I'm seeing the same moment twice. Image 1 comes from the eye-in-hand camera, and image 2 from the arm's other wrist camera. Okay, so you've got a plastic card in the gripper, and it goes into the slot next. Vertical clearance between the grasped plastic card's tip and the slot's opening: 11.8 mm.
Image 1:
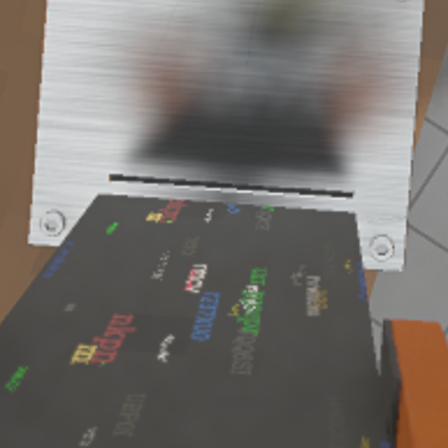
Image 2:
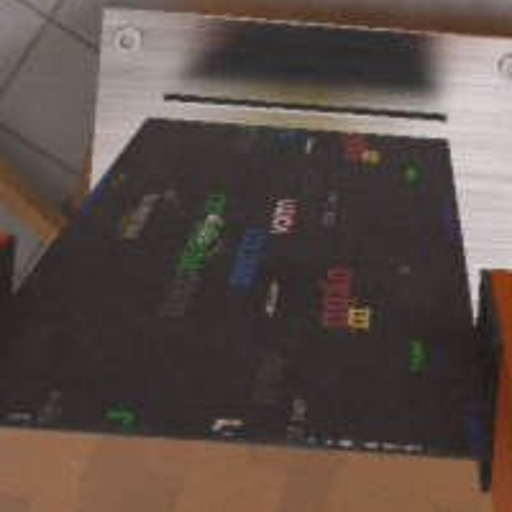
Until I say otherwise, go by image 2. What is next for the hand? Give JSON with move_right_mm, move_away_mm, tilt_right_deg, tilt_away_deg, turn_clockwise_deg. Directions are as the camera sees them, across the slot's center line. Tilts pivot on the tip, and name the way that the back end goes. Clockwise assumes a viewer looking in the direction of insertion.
{"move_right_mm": 0.0, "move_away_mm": -0.1, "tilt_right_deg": 0, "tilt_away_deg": 0, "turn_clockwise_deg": 0}
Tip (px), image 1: (227, 204)
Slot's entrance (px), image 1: (232, 187)
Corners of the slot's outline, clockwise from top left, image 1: (115, 175), (348, 193), (348, 198), (115, 181)
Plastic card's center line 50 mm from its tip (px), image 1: (194, 317)
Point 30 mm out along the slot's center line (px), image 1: (217, 238)
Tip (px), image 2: (298, 130)
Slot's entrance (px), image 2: (304, 108)
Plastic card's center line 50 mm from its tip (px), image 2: (260, 260)
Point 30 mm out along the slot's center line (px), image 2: (287, 167)
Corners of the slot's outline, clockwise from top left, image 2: (168, 95), (440, 115), (440, 121), (167, 101)
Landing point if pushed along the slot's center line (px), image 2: (304, 109)
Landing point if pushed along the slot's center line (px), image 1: (232, 186)

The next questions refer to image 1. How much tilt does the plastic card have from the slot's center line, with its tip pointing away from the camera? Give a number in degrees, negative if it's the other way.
0
